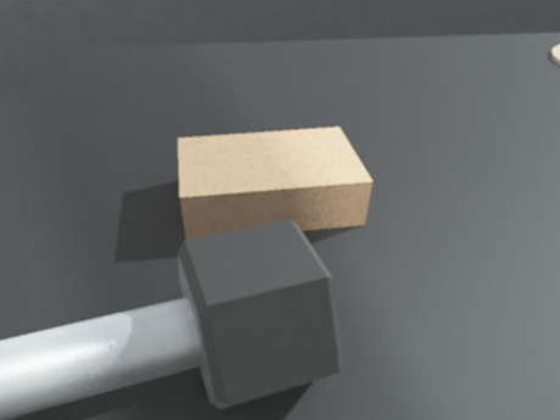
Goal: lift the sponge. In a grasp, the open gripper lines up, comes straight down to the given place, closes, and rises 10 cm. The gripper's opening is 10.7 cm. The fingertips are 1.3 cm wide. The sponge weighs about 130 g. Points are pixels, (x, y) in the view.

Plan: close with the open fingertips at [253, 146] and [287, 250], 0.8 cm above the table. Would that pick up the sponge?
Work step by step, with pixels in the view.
Way in: clear.
The fingers overlap it by 1.9 cm from their tips.
Width at the pads: 6.1 cm
Once gripped, the pads press on it head-on.
Weight: about 130 g
Center of mass: [268, 180], 0.1 cm horizontally from the middle of where it's gripped
The pads can hold that.
Answer: Yes.
